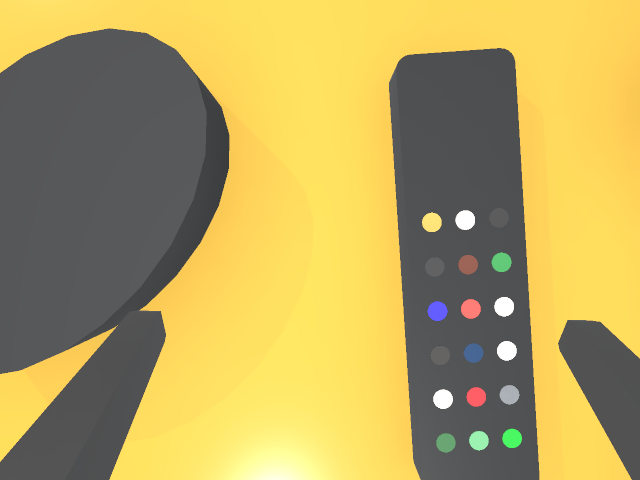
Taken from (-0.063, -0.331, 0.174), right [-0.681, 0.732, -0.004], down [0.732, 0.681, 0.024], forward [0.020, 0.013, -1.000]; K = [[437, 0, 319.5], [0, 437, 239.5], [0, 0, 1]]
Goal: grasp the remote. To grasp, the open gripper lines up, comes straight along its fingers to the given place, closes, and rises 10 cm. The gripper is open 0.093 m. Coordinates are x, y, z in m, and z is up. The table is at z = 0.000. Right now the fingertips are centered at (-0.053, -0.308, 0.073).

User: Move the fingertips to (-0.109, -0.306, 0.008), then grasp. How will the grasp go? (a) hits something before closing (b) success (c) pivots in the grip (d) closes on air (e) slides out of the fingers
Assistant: b

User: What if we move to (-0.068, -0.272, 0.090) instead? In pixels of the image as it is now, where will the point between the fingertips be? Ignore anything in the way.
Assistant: (561, 413)

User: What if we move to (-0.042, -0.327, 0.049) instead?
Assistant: (282, 292)

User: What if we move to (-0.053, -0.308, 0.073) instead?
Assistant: (364, 324)

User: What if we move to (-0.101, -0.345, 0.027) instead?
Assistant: (367, 117)

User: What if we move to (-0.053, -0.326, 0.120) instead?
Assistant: (295, 317)

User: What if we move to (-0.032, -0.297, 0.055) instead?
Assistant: (334, 395)

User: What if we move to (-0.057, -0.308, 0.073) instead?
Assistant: (375, 313)
